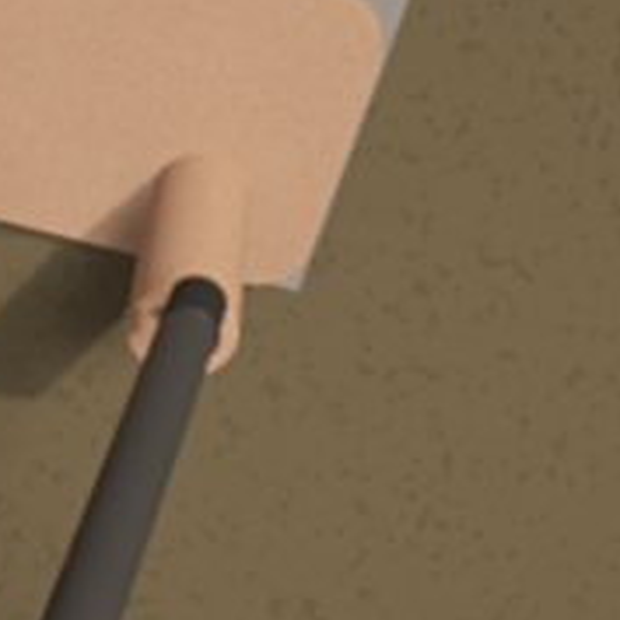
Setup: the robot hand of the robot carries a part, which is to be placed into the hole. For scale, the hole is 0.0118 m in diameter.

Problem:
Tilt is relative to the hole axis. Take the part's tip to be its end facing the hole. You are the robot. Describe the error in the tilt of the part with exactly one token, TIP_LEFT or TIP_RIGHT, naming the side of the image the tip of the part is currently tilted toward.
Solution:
TIP_RIGHT

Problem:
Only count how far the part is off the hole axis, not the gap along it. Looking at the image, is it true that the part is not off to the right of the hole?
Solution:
No

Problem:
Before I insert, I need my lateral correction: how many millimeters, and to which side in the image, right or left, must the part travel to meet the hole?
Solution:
1.9 mm, left

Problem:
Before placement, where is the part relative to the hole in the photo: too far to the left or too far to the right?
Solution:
It's too far to the right.

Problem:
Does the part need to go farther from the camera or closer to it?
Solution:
Farther from the camera, by 15.9 mm.
